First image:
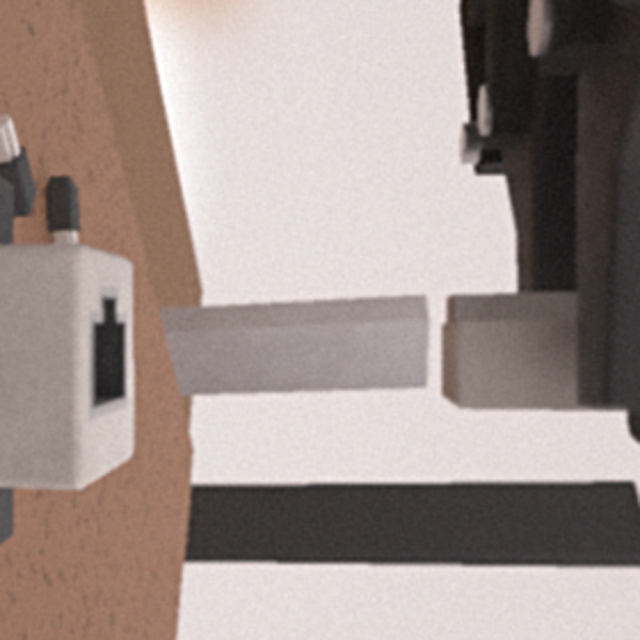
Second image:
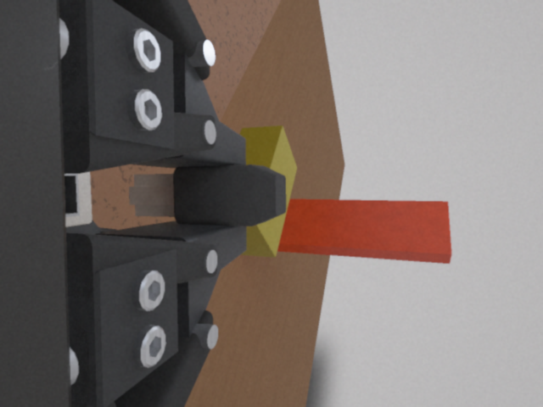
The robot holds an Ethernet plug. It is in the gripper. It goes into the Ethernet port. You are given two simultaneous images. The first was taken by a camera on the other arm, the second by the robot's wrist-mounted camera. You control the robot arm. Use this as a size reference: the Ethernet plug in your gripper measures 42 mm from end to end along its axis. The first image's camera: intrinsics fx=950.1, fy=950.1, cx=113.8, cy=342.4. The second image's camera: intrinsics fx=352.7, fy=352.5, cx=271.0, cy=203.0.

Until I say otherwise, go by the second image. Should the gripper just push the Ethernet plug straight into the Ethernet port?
Yes. It's lined up and straight, so push it straight in.
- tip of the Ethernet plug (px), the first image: x=448, y=362
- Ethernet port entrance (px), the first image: x=109, y=362
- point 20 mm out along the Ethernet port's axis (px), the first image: x=343, y=363
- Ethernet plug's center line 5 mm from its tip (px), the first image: x=514, y=362
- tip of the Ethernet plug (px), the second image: x=141, y=194
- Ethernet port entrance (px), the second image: x=67, y=194
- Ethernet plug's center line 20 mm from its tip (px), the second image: x=203, y=194
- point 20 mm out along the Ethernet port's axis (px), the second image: x=118, y=194
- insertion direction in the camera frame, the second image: [-0.95, -0.01, 0.32]
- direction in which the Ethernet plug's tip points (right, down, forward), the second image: [-0.95, -0.01, 0.32]
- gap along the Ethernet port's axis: 28 mm
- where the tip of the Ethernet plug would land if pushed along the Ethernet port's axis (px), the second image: x=66, y=194
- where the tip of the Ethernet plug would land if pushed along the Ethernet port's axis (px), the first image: x=109, y=361
